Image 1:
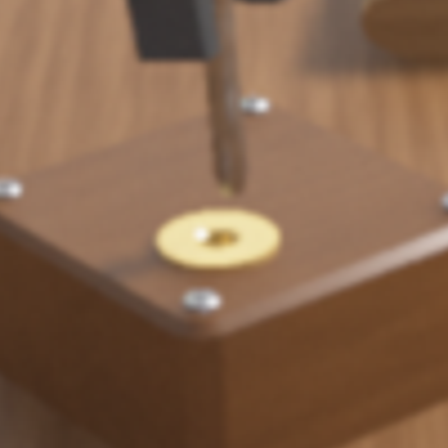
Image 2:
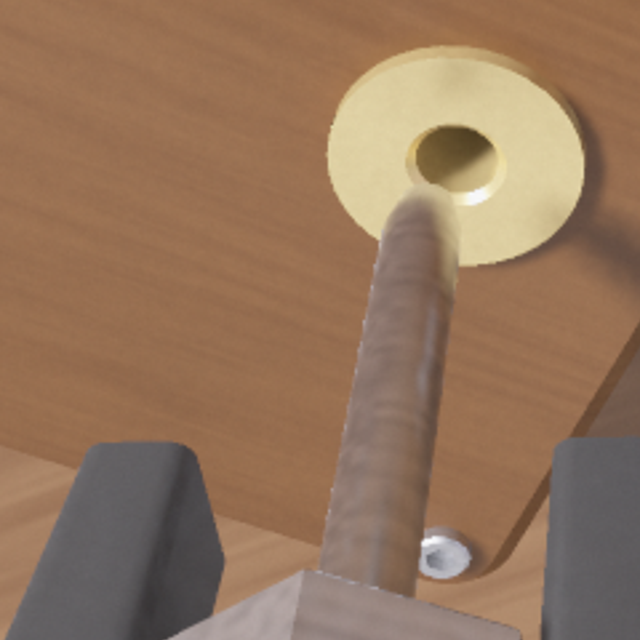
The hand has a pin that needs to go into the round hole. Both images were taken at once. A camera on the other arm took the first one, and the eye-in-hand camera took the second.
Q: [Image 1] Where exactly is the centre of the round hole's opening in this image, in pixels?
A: [218, 237]

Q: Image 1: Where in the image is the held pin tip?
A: [232, 190]

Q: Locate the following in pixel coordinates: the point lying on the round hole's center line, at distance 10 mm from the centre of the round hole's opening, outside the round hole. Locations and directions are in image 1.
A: [214, 169]

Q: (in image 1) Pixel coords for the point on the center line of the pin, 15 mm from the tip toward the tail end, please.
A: [223, 85]

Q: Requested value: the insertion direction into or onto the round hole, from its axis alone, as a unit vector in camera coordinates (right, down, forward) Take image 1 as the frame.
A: [0.03, 0.82, 0.58]

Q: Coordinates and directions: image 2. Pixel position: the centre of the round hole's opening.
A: [456, 165]

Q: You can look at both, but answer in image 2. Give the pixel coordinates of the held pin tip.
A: [427, 204]

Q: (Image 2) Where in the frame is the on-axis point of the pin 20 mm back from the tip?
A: [386, 459]

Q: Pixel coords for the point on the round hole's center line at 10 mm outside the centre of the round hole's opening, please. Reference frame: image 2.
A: [436, 266]

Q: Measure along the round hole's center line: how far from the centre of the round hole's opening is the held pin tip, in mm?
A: 6.9 mm

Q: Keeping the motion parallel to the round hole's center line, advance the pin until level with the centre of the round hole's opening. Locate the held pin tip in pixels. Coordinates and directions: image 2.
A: [441, 137]

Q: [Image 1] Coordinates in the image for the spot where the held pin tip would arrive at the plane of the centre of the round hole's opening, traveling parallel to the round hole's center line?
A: [235, 238]

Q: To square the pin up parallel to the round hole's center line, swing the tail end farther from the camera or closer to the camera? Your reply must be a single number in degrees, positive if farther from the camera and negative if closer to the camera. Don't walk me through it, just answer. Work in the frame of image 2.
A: -2

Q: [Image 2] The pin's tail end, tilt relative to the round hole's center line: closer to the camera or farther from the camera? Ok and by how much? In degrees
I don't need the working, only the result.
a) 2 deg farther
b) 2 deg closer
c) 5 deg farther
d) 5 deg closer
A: a

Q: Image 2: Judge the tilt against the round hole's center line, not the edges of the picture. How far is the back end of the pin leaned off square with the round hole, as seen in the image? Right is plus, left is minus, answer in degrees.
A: 2°

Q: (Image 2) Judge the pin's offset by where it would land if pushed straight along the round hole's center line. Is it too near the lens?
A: Yes

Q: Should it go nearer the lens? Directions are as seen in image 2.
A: No
